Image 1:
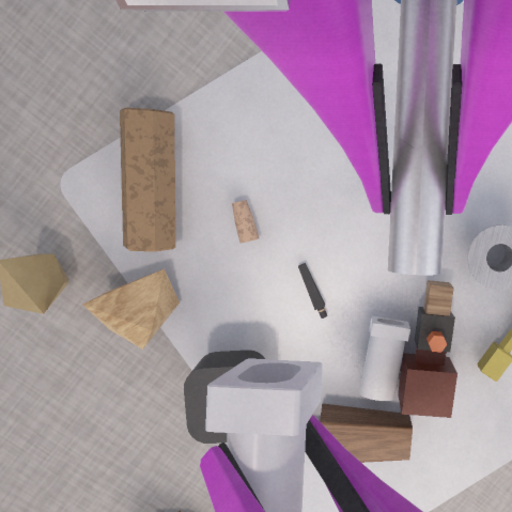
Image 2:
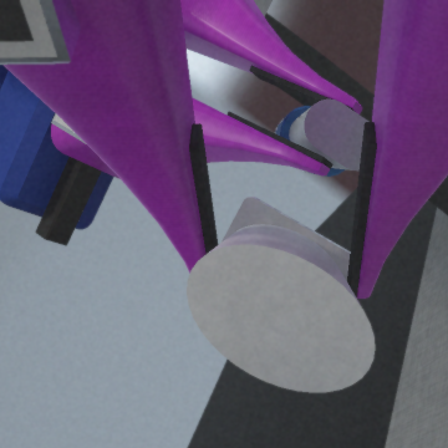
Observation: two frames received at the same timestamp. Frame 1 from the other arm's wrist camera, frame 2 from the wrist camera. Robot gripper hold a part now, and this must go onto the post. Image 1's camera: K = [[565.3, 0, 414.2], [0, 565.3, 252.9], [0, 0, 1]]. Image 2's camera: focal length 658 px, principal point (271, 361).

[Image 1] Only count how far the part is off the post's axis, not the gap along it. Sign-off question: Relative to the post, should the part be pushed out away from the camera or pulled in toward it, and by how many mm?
In toward the camera, 3.8 mm
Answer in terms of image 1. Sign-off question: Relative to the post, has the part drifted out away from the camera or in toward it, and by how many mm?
Out away from the camera, 3.8 mm
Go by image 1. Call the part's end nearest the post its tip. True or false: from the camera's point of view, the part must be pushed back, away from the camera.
False
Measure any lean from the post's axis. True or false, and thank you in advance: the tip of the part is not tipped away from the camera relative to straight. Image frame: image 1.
False
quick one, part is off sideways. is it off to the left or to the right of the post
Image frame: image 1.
to the left
